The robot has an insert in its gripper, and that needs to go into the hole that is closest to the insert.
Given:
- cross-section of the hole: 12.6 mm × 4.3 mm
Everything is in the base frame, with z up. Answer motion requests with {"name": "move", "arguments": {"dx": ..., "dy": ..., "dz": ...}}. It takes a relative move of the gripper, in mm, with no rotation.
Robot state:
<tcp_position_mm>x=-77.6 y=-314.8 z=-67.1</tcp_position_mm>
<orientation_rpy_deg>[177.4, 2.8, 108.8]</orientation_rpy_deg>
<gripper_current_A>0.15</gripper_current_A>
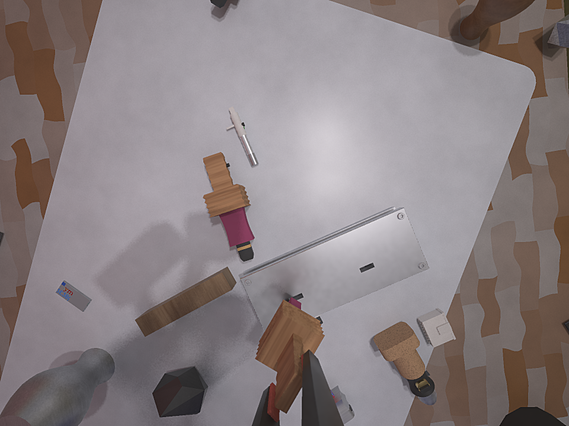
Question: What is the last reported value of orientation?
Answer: [177.4, 2.8, 108.8]

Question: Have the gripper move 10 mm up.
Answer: {"name": "move", "arguments": {"dx": 0.0, "dy": 0.0, "dz": 10.0}}
